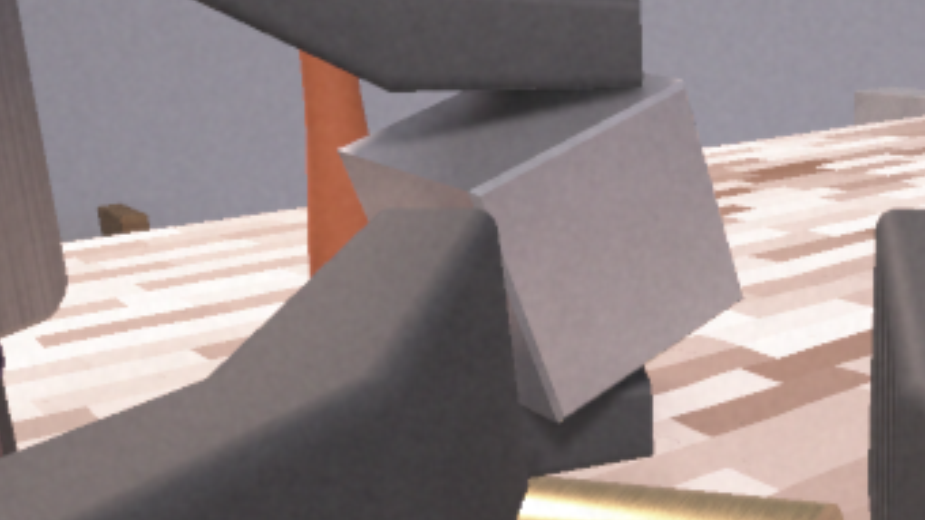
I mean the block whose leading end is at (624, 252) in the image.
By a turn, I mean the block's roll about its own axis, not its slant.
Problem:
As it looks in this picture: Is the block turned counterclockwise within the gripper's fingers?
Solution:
Yes
